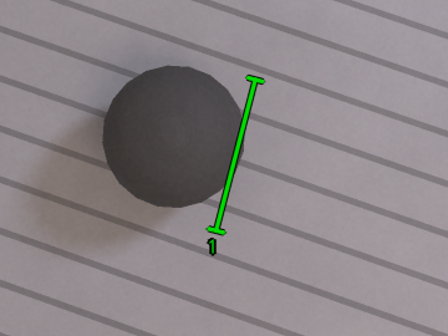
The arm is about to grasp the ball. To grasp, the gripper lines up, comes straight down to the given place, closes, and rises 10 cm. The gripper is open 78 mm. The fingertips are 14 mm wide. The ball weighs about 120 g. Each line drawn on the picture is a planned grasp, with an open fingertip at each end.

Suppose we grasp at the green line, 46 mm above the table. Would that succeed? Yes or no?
No
